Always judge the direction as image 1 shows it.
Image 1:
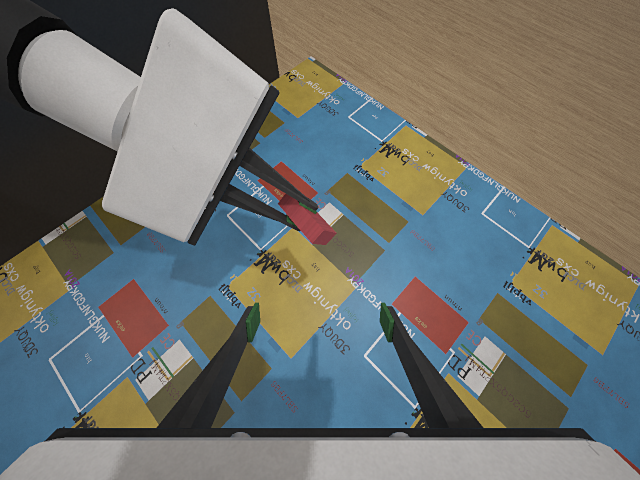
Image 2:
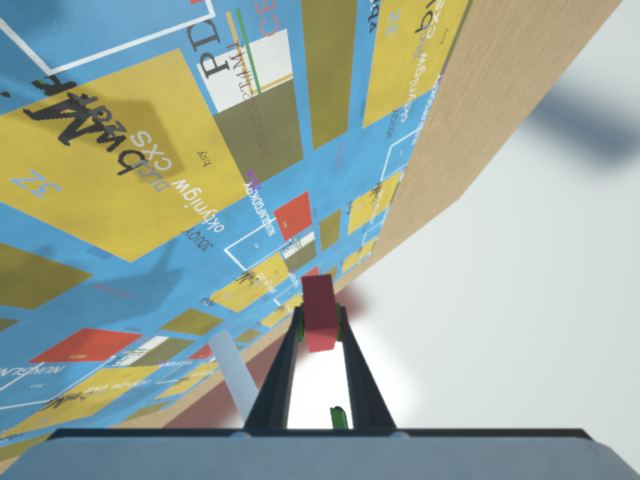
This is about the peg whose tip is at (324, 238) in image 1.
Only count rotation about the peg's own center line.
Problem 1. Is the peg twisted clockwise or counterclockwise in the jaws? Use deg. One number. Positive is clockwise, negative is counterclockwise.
6
